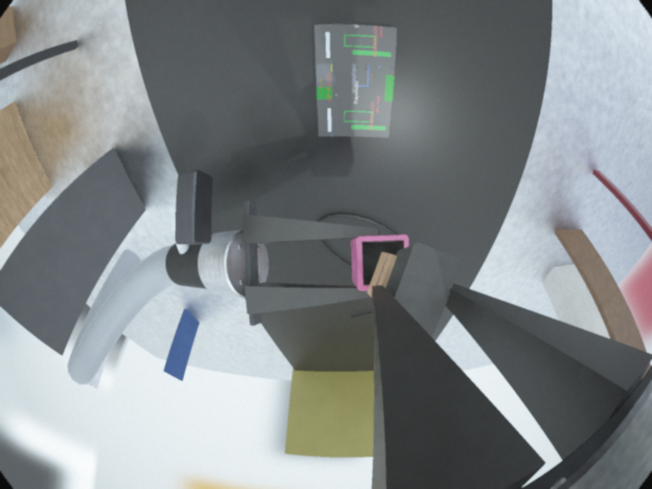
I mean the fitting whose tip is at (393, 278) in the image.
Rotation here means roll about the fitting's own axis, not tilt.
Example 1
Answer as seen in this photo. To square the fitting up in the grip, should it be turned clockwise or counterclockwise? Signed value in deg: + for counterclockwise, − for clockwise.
22
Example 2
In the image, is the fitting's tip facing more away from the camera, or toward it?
Away
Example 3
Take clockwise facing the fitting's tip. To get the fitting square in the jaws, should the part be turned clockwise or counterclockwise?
Clockwise
